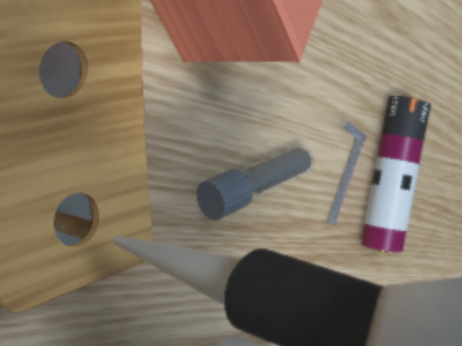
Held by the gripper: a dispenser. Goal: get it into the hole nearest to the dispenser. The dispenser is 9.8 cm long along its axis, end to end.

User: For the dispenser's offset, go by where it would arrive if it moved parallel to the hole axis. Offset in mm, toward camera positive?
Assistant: 1 mm
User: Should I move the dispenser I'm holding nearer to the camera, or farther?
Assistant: I should move it farther.
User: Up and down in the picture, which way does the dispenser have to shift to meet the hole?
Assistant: Up
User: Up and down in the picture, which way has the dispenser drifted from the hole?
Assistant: Down
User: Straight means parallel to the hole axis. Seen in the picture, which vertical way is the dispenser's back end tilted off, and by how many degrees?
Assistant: Down, 2°
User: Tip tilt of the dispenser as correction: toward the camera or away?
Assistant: As correction, the tip should be tilted 3° away from the camera.
